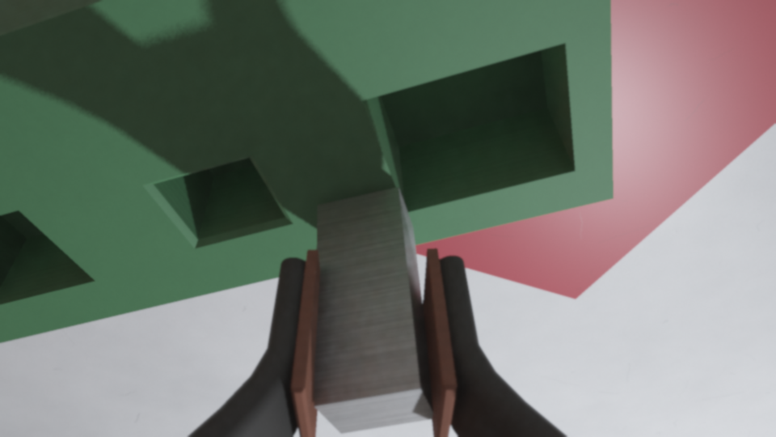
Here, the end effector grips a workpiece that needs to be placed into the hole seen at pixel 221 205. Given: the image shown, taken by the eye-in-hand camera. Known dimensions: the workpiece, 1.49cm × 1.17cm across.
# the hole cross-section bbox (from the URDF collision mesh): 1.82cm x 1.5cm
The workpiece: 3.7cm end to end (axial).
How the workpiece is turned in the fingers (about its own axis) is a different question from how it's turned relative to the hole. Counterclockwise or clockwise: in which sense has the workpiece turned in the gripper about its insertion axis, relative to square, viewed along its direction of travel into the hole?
Counterclockwise

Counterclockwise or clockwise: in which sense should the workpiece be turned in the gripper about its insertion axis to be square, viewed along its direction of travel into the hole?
Clockwise

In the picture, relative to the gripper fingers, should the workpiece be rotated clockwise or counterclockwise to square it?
It should be rotated clockwise.

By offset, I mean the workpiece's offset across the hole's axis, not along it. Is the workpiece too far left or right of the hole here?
right

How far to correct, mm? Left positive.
26.1 mm

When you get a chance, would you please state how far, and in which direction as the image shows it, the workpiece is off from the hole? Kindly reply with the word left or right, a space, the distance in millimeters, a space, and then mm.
right 26.1 mm

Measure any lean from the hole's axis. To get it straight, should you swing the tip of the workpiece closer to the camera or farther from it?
farther

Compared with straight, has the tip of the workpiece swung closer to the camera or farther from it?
closer

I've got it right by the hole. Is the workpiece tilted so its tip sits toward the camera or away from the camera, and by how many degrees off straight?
Tip toward the camera, 5°

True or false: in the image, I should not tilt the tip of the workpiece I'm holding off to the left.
True

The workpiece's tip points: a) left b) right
a

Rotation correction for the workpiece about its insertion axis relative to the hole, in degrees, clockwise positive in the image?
-2

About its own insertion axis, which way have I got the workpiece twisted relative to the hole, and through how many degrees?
Clockwise, through 2 degrees.

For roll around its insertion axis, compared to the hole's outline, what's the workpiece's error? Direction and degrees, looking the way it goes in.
Clockwise 2°
